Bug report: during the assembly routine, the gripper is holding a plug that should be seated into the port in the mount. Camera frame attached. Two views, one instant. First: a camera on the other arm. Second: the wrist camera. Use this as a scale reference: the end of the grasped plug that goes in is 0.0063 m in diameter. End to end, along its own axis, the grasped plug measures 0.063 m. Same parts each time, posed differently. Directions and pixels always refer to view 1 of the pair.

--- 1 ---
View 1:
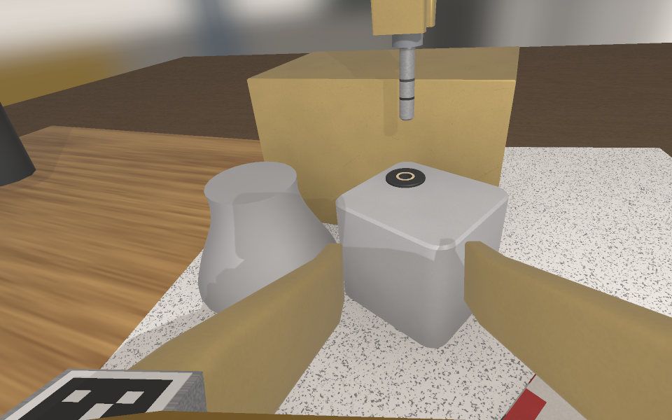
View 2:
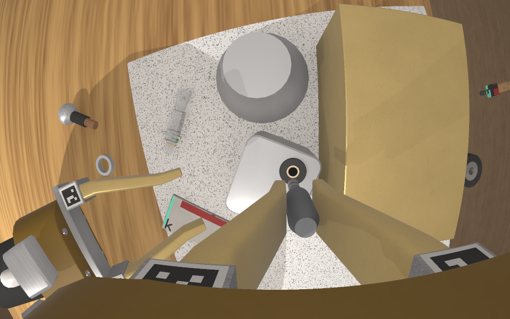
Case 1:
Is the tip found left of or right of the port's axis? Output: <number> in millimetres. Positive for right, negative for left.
0
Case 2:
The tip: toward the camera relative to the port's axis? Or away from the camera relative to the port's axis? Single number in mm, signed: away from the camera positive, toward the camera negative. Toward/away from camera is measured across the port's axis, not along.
-2
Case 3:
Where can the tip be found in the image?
[406, 119]
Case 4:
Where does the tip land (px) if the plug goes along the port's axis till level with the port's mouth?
[405, 177]
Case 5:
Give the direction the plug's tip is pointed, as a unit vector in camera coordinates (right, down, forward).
[0.09, 0.86, 0.51]

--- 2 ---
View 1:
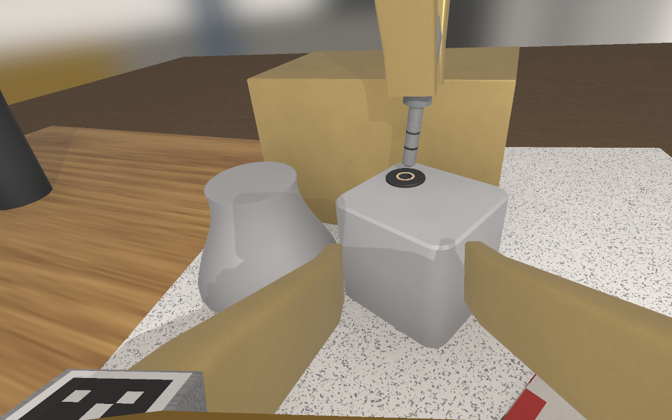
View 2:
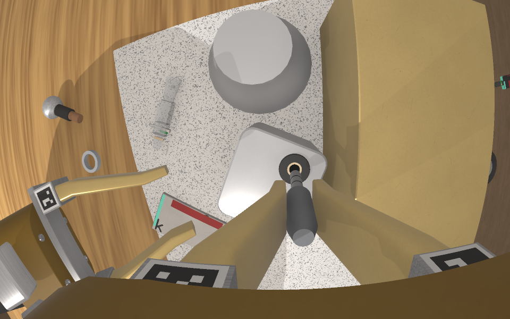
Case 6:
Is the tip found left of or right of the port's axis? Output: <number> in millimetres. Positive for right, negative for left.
1
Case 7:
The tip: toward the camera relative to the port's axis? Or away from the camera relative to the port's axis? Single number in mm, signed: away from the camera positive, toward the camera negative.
0
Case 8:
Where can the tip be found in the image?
[408, 164]
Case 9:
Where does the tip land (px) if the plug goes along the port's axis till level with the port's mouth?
[408, 176]
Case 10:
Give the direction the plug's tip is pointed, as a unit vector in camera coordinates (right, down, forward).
[-0.01, 0.82, 0.58]

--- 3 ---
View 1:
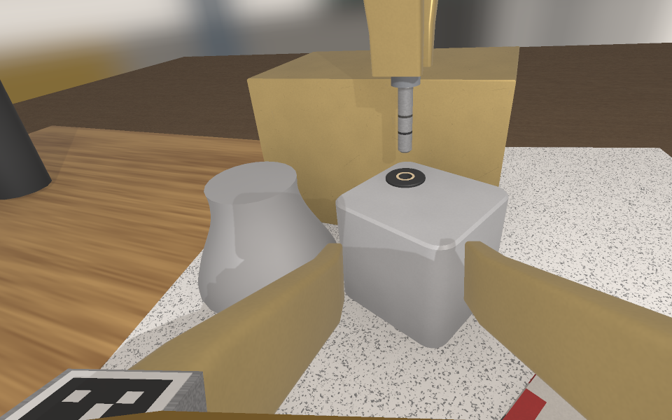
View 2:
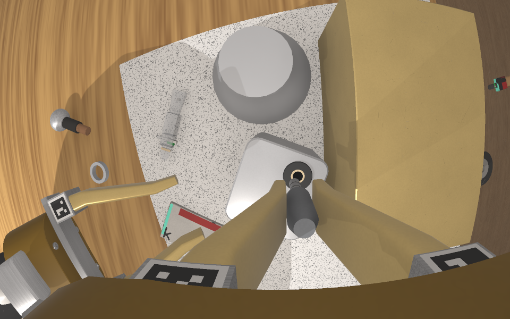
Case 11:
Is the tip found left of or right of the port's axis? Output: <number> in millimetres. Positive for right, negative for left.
0
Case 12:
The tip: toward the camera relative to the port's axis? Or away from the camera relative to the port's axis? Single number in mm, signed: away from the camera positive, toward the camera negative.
-3
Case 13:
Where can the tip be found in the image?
[404, 151]
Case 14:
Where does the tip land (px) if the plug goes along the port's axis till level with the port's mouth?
[404, 179]
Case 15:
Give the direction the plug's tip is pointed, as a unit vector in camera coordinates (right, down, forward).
[0.09, 0.84, 0.53]

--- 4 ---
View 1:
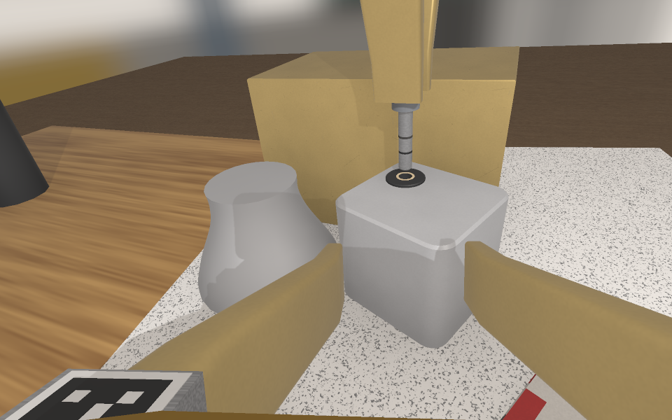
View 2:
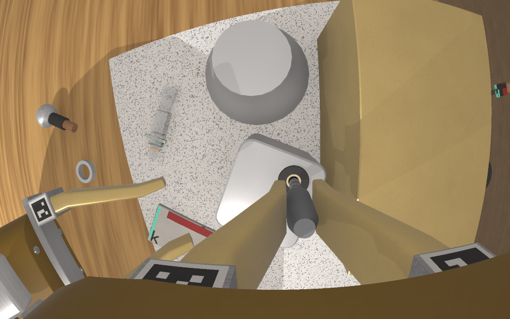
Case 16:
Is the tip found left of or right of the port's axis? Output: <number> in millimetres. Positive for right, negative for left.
0
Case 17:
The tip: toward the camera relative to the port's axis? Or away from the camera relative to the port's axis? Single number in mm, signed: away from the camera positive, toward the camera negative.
0
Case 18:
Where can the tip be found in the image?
[405, 168]
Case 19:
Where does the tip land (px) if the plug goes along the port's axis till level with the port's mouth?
[405, 176]
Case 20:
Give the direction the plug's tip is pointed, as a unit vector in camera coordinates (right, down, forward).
[0.10, 0.83, 0.55]
